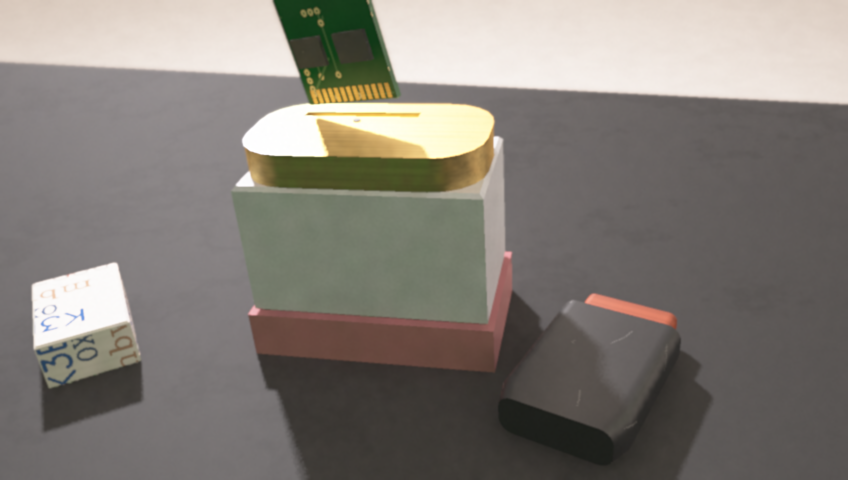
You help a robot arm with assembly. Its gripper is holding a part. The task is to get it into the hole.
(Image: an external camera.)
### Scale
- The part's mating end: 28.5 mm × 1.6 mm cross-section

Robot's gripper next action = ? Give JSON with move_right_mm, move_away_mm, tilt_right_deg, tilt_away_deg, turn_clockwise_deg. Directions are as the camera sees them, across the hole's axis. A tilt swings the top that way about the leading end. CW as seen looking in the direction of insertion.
{"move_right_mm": 1.6, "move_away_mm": 4.8, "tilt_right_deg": 12, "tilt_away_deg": -4, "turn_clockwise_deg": -21}
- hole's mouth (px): (361, 114)
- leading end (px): (353, 101)
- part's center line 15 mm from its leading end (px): (333, 41)
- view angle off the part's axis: 76°
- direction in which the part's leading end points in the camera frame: [0.28, 0.86, 0.43]
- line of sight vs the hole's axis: 70°
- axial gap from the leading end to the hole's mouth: 5.4 mm
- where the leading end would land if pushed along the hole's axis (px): (356, 121)
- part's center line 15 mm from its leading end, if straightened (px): (346, 40)
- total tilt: 12°
